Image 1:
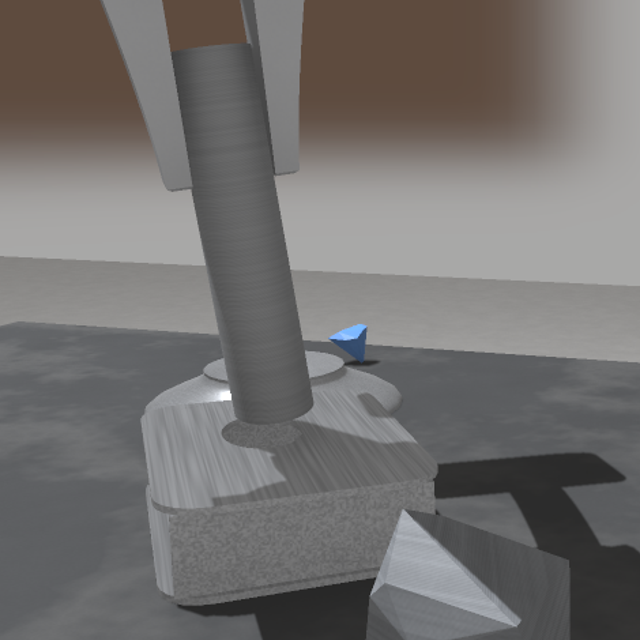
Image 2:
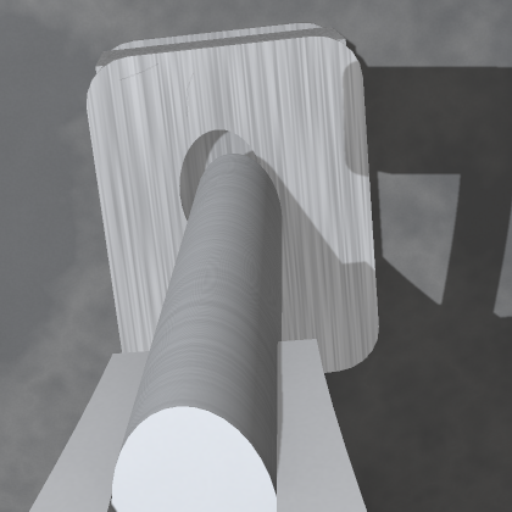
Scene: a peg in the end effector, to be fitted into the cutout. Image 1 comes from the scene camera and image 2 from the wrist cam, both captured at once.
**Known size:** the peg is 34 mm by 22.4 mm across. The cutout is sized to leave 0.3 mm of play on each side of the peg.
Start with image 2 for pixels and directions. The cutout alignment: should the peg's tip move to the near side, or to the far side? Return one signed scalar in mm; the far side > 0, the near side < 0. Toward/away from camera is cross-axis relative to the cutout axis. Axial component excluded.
-4.3
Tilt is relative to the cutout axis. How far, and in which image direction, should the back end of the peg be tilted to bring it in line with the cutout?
7.4° to the right
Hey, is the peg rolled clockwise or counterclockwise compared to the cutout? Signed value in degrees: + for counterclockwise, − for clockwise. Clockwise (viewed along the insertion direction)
1.3
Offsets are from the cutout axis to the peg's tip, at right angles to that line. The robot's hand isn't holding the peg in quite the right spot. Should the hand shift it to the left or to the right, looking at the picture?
It should shift it to the left.
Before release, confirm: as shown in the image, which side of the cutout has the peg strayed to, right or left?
Right
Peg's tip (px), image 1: (274, 407)
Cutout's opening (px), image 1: (261, 431)
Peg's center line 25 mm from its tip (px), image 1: (258, 324)
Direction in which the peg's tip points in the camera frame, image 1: [0.12, 0.97, 0.21]
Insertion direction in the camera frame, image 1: [0.00, 0.98, 0.17]
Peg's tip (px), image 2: (238, 215)
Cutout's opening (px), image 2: (222, 191)
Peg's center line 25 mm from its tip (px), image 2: (232, 258)
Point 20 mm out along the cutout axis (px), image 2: (227, 220)
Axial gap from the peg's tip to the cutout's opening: 8.0 mm
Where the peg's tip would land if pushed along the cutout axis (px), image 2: (236, 203)
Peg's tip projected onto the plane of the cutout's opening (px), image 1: (275, 433)
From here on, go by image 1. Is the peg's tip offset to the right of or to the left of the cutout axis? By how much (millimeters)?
3.8 mm right
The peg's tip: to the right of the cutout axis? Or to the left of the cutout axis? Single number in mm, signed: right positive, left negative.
3.8
